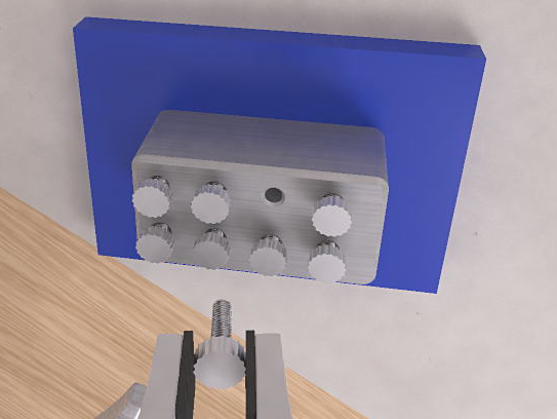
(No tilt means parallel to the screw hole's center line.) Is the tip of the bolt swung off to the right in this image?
No.
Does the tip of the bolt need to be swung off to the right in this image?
Yes.
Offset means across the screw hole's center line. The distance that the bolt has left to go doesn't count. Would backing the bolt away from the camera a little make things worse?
Yes
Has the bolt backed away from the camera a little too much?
Yes
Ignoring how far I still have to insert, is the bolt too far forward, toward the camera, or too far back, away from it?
It's too far back.
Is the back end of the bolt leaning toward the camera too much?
Yes
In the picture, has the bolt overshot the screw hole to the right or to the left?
It has overshot to the left.
